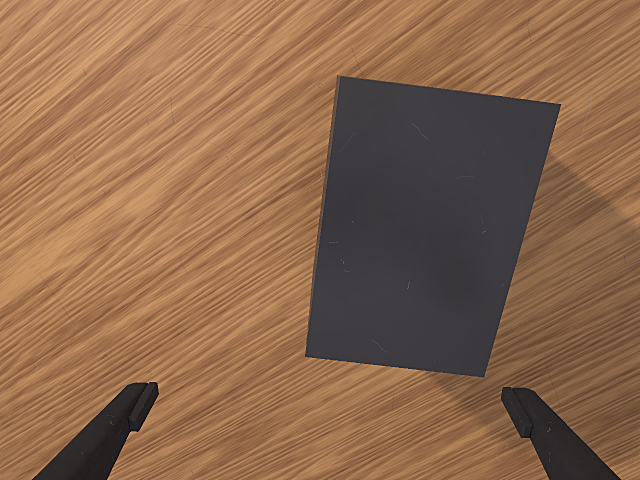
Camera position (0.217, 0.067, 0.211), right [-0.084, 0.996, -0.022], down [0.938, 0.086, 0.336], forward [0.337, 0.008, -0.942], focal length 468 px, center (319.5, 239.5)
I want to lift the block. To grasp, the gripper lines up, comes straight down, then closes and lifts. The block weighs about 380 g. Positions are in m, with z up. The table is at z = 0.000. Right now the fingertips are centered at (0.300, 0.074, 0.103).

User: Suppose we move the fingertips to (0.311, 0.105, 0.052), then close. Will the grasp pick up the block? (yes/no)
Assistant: no

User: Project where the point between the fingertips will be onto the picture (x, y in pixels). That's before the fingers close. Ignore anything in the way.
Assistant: (407, 336)

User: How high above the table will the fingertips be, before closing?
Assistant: 0.052 m
